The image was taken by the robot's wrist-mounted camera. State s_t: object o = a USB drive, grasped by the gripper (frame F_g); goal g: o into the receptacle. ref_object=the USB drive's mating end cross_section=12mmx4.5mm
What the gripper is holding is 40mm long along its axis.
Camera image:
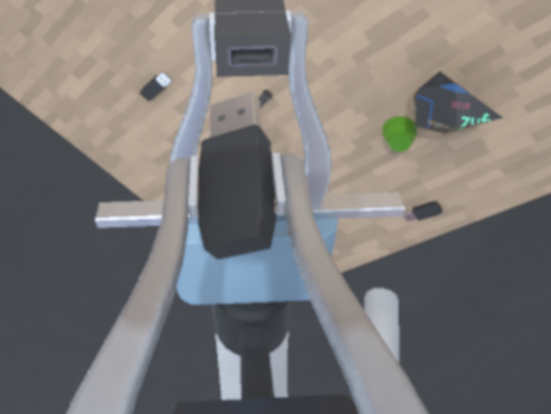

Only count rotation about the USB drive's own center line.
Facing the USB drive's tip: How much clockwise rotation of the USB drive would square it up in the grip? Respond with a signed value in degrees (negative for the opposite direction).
-24

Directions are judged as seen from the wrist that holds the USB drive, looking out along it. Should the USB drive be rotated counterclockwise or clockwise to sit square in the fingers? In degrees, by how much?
24 deg clockwise

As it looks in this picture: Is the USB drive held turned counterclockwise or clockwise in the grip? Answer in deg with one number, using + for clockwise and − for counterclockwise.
-24

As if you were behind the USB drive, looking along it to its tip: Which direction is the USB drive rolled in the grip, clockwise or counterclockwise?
counterclockwise
